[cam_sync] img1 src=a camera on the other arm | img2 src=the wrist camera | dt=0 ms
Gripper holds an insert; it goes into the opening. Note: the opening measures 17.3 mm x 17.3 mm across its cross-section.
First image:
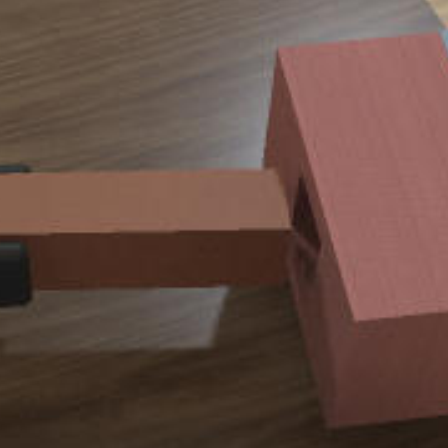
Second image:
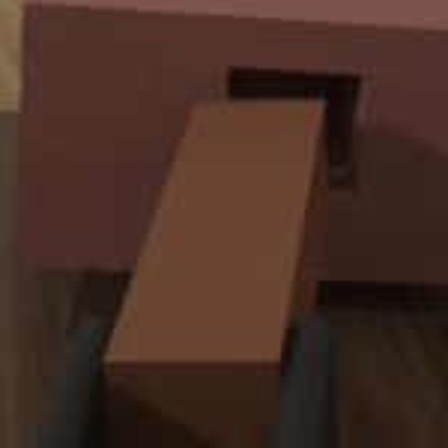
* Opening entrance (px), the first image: (305, 233)
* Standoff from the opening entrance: 4 mm
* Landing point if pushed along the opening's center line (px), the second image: (263, 145)
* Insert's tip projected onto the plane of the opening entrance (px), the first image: (300, 225)
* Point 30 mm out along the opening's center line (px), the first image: (154, 249)
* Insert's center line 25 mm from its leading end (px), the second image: (240, 252)
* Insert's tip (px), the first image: (282, 226)

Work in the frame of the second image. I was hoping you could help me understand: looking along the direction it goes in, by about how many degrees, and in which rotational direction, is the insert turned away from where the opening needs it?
6° counterclockwise

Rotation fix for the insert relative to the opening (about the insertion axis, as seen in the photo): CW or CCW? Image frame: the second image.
CW
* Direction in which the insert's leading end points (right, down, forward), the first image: [1.00, -0.02, 0.02]

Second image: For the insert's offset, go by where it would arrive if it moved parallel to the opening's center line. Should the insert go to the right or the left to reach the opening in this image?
The right

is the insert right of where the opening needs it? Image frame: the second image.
no

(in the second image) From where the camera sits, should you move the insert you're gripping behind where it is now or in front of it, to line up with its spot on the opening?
In front

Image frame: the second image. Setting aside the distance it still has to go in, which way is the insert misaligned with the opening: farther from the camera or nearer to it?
Farther
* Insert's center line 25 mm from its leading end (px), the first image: (157, 229)
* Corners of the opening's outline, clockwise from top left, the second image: (230, 69), (363, 77), (352, 194), (222, 188)
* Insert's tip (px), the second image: (263, 157)
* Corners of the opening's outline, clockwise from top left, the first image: (300, 171), (320, 242), (310, 295), (292, 225)
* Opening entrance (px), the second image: (292, 133)

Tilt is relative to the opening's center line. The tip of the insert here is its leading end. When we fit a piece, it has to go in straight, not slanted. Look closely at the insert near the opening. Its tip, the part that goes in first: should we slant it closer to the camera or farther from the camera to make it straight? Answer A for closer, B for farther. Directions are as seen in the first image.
B

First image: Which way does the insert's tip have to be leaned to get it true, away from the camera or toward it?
Away

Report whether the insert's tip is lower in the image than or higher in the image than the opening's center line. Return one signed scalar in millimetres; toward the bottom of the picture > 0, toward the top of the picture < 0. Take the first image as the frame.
-2
